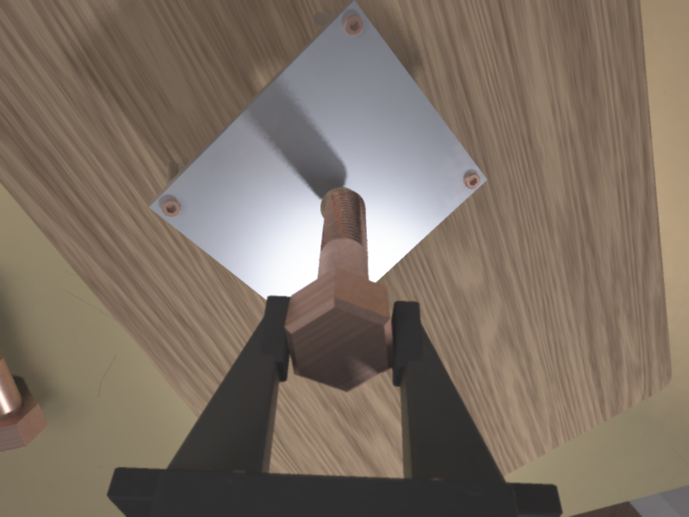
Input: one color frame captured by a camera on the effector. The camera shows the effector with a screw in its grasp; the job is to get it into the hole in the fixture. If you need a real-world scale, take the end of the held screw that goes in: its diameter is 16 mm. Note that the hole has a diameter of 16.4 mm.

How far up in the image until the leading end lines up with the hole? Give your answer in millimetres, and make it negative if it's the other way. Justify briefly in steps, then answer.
Leading end at (345, 207), hole at (340, 206)
Gap along the axis ≈ 8.9 mm
Pushed straight in, it lands at (339, 199)
Its miss has a component of 6.7 px up in the image
Scale that way ≈ 2.34 px/mm
Offset = 6.7 / 2.34 = 2.9 mm
Answer: -2.9
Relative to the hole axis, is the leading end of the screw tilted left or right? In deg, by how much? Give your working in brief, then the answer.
Leading end at (345, 207)
50 mm back along its center line: (343, 270)
If it were straight, that would be at (388, 264)
The difference has a component of 44.0 px left
At about 3.16 px/mm, that's 44.0 / 3.16 = 13.9 mm
Its tail end leans asin(13.9 / 50) = 16° that way, so its leading end points right
Answer: right, 16°
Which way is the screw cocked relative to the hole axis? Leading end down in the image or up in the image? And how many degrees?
up, 1°
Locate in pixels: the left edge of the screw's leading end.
(326, 207)
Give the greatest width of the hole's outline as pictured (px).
41 px
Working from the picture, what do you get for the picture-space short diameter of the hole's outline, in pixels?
36 px
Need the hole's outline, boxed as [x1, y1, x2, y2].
[320, 187, 359, 225]
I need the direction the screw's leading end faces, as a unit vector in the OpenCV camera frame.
[0.01, -0.48, 0.88]
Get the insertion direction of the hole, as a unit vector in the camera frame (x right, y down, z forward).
[-0.27, -0.44, 0.86]
